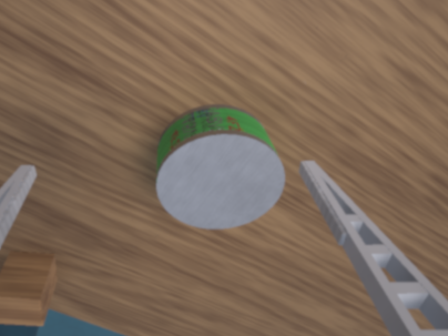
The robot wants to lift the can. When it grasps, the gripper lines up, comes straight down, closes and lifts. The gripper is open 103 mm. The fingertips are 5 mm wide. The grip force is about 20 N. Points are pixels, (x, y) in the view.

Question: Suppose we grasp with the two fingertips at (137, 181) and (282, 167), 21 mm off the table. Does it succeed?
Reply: Yes.
